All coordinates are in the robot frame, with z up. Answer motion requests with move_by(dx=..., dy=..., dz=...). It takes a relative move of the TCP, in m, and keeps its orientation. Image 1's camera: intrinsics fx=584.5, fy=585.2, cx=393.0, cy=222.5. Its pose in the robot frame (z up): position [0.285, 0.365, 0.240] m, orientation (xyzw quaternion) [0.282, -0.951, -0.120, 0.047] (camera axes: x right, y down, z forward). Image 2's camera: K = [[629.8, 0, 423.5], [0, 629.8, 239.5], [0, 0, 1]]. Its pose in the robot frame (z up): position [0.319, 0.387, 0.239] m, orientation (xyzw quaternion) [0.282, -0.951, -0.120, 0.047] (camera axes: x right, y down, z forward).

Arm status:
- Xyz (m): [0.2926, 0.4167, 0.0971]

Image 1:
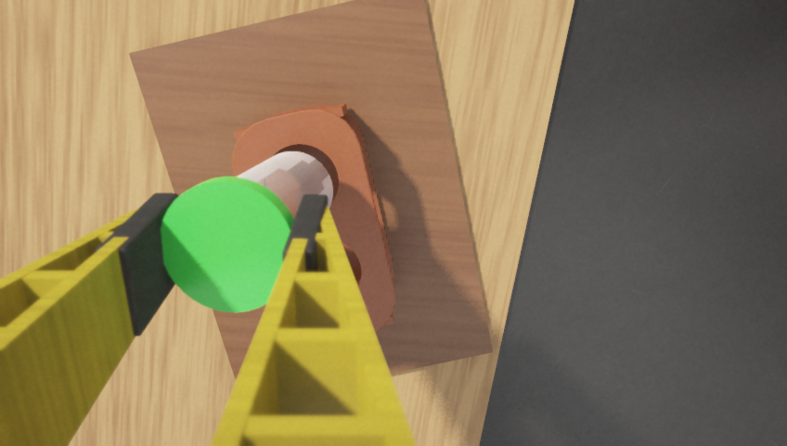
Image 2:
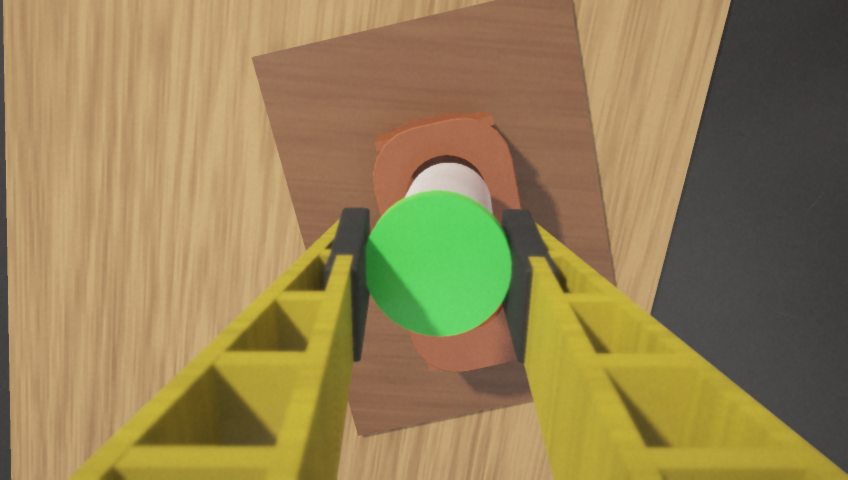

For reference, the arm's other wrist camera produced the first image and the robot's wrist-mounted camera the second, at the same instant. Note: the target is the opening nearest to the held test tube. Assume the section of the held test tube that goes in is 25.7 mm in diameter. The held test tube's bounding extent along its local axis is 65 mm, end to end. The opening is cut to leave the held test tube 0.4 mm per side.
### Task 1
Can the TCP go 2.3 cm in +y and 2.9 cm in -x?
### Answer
move_by(dx=-0.0290, dy=0.0230, dz=0.0000)
